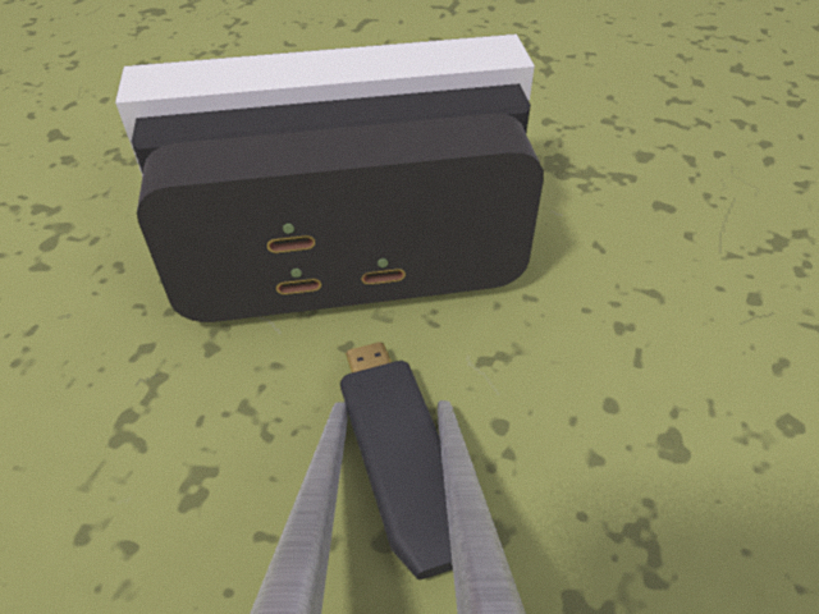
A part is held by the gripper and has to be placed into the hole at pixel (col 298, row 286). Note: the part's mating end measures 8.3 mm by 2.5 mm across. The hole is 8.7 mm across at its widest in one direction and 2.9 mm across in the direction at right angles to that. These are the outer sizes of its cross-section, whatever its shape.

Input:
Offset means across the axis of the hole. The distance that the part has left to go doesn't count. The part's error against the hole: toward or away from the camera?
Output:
Away

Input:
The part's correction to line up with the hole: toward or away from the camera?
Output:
Toward

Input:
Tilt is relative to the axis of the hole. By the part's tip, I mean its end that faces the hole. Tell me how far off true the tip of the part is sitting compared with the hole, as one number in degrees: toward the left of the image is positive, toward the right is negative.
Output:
9°

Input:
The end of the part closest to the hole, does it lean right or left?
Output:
It leans left.

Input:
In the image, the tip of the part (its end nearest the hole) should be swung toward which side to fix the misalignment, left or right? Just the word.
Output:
right

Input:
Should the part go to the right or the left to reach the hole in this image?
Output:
The left

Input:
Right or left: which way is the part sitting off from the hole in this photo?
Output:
right
